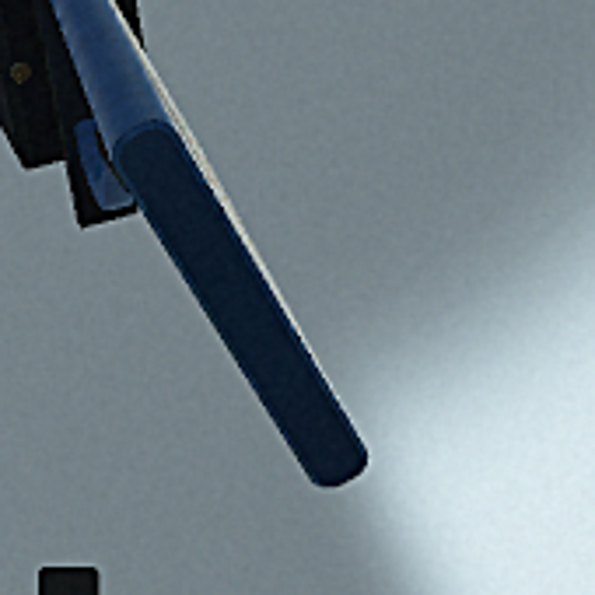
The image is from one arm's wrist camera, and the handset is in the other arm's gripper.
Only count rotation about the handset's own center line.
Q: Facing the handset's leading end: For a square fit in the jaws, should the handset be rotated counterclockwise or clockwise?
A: clockwise
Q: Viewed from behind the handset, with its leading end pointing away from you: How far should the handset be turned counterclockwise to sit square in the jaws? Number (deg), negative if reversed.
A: +19.9
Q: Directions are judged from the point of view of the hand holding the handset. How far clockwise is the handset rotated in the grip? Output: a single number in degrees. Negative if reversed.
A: +19.9
